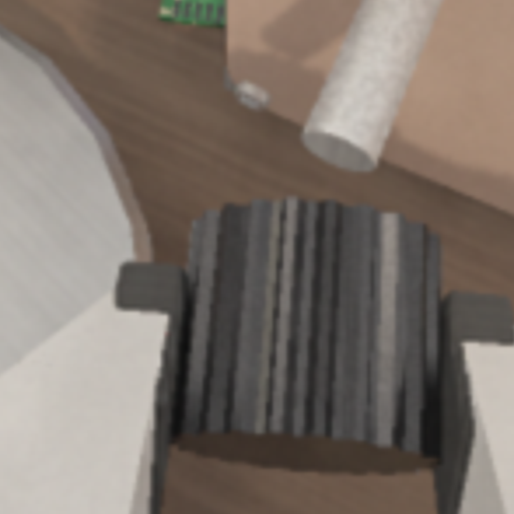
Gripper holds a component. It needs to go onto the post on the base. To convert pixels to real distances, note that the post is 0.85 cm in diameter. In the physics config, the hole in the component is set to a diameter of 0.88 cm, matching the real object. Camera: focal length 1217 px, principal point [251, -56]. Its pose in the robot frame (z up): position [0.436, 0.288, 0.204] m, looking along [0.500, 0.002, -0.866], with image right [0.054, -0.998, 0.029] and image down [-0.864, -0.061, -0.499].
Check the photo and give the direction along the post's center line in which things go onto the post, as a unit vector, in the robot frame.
[0.94, -0.35, 0.00]
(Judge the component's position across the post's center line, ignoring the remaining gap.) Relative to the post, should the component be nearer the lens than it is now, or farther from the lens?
Nearer
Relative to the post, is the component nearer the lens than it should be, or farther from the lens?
Farther
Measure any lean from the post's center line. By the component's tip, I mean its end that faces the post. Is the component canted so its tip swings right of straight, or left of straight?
Left
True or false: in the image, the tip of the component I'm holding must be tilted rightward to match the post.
True
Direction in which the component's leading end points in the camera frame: [0.08, -0.86, 0.50]
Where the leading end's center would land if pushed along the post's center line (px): [341, 179]
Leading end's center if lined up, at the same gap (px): [311, 213]
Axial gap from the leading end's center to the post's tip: 8 mm
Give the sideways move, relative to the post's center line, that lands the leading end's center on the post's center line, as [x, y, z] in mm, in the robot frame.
[0.4, 1.1, 7.6]
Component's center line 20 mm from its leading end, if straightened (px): [242, 414]
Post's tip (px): [337, 151]
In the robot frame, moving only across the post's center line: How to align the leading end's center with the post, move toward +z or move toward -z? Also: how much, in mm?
+z, 8 mm
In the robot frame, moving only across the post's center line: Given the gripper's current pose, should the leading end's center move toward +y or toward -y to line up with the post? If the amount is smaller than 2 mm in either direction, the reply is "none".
none
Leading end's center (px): [316, 238]
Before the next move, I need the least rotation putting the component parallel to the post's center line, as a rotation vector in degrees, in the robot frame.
[0, 0, -19]
